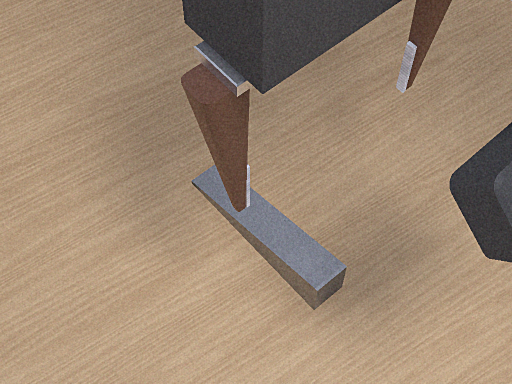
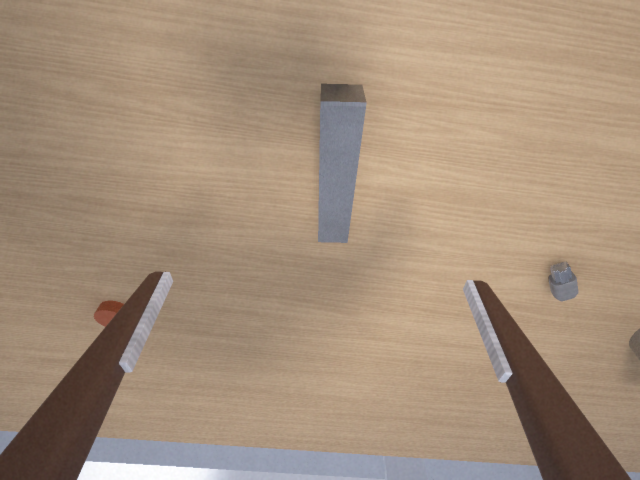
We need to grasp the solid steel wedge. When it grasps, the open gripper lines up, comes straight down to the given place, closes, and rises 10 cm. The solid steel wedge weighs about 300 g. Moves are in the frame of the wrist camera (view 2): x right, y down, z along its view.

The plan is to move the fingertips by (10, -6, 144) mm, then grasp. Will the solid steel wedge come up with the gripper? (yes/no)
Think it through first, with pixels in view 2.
Open fingertips: (268, 248) and (397, 251)
Their height above the table: 8 mm
Way in: clear.
Between the pads: nothing. They close 22 mm to the side of it.
Answer: no

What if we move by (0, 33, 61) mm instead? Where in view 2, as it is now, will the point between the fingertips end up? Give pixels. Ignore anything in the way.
(318, 331)

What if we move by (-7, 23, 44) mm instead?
(303, 319)

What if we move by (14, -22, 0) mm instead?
(361, 213)

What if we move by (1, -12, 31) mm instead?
(322, 243)

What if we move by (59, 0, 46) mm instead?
(446, 268)

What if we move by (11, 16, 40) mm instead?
(344, 304)

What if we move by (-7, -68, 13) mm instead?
(299, 93)
